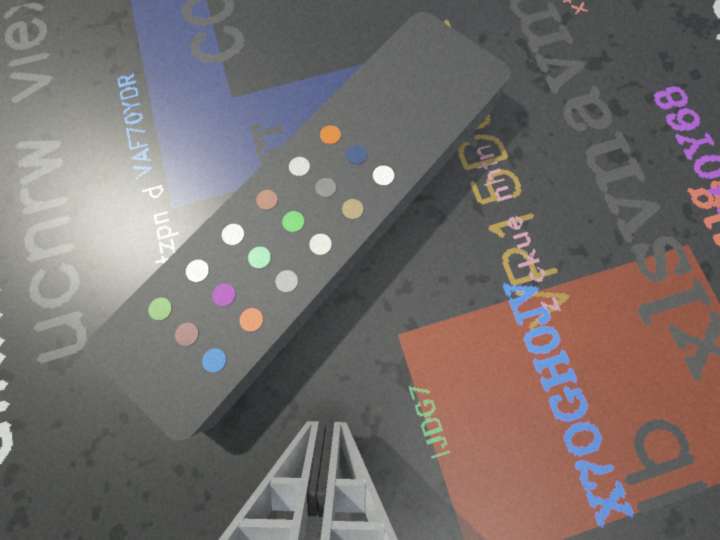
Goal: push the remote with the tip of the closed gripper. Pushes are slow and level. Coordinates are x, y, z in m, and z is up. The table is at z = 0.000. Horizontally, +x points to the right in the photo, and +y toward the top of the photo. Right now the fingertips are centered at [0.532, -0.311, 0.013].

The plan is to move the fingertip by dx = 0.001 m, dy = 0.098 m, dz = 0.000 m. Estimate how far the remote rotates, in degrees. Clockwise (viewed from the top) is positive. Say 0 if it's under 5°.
0
